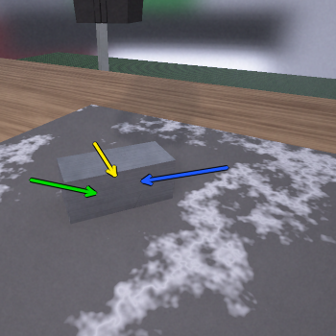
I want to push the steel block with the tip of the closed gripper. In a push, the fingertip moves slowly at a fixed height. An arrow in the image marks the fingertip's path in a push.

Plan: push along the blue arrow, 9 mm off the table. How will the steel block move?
It slides along with almost no turn.
